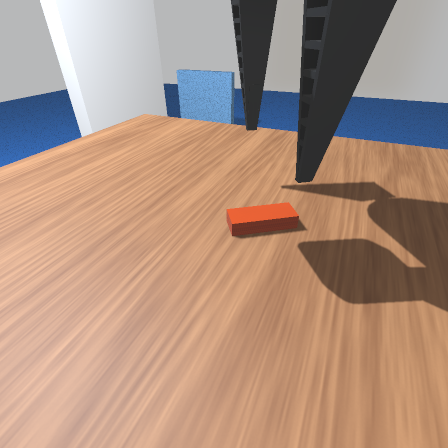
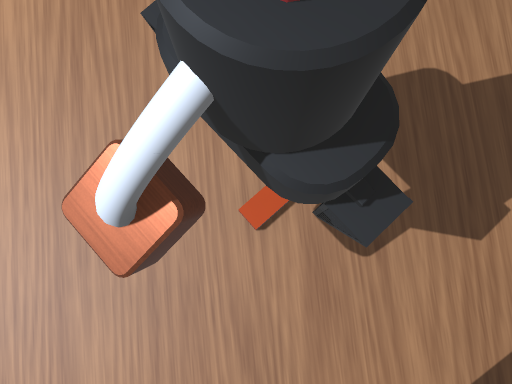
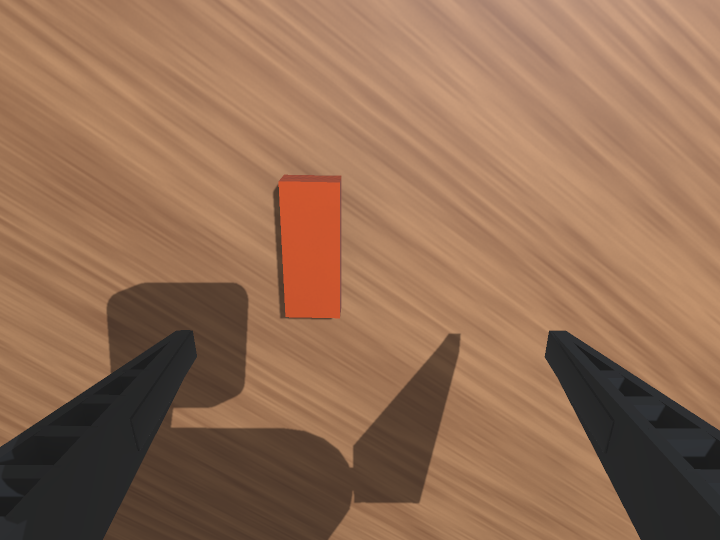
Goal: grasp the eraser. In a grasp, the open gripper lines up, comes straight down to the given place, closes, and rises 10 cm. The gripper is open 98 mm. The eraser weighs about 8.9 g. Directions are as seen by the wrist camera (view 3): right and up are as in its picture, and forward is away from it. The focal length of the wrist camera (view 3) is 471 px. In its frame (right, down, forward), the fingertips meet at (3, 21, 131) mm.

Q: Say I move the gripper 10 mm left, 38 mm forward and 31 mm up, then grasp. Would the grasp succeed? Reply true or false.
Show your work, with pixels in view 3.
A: Open fingertips: (204, 241) and (475, 240)
Their height above the table: 4 mm
Way in: clear.
The fingers overlap it by 7 mm from their tips.
Width at the pads: 19 mm
Once gripped, the pads press on it head-on.
Weight: about 8.9 g
Center of mass: (312, 248), 2 mm horizontally from the middle of where it's gripped
The pads can hold that.
Answer: true
